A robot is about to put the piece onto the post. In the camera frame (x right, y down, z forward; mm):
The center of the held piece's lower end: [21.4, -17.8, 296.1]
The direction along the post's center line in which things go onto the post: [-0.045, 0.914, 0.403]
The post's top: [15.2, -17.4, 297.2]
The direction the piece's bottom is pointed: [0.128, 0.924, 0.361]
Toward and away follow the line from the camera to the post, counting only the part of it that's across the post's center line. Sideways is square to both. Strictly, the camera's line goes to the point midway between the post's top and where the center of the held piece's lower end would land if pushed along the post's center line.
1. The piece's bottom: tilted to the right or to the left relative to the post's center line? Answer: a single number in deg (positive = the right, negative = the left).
10

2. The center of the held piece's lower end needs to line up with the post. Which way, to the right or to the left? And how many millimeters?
6.3 mm left

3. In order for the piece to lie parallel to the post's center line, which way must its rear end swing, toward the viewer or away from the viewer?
toward
